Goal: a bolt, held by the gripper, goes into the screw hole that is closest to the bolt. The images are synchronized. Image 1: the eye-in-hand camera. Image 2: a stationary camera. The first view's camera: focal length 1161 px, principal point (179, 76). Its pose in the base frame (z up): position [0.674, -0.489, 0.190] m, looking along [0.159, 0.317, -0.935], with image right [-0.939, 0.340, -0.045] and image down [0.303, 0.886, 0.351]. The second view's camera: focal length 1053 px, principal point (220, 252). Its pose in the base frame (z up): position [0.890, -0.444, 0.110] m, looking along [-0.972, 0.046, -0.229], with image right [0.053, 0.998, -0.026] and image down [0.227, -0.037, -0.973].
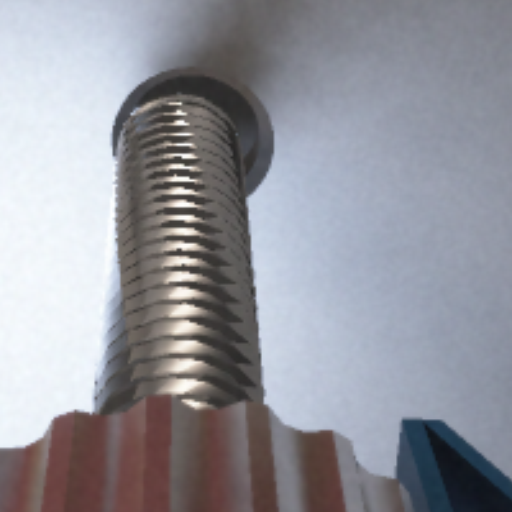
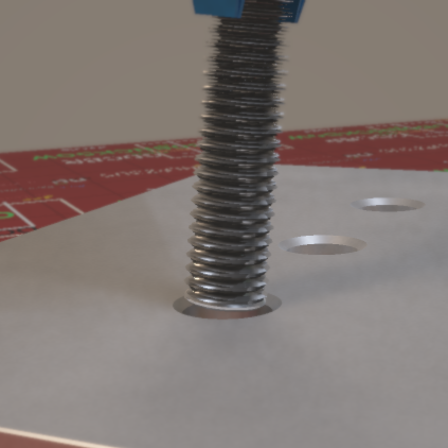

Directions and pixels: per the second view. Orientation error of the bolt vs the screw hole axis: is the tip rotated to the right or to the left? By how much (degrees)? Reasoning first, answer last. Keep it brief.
Tip at (224, 300)
50 mm back along its center line: (248, 29)
If it were straight, that would be at (217, 28)
The difference has a component of 31.0 px to the right
At about 5.63 px/mm, that's 31.0 / 5.63 = 5.5 mm
Its back end leans asin(5.5 / 50) = 6° that way, so its tip points to the left
Final answer: 6° left

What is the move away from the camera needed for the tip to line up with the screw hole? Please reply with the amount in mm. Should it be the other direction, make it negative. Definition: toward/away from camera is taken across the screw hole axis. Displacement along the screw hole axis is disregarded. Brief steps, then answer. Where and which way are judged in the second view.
The second view: tip at (224, 300), screw hole at (227, 303)
The first view: tip at (179, 146), screw hole at (192, 143)
Let g be the gap along the axis, d the offset away from the second view's camera, and s the offset to the right in the second view
s ≈ -0.5 mm
In the second view it looks 0.5 mm out along the axis: 0.96 g + 0.28 d = 0.5
In the first view it looks -1.7 mm across the axis (right is positive): 0.93 d + 0.36 s = -1.7
Solving: g = 1.0 mm, d = -1.6 mm
Final answer: 1.6

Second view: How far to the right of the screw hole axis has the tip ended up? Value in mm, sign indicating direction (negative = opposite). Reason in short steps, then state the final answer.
Tip at (224, 300), screw hole at (227, 303)
Gap along the axis ≈ 1.0 mm
Pushed straight in, it lands at (224, 305)
Its miss has a component of 2.5 px to the left
Scale that way ≈ 5.29 px/mm
Offset = 2.5 / 5.29 = 0.5 mm
Final answer: -0.5

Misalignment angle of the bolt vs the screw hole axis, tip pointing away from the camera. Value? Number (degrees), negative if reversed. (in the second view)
-1

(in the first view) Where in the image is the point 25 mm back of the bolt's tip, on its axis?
(179, 262)

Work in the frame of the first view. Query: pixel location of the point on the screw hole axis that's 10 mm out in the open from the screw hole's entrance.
(189, 177)

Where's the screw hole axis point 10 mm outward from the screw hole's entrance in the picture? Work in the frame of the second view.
(225, 252)

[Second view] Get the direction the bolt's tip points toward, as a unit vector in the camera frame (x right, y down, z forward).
[-0.08, 0.97, 0.21]

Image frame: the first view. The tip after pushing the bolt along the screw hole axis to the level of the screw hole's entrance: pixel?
(179, 143)
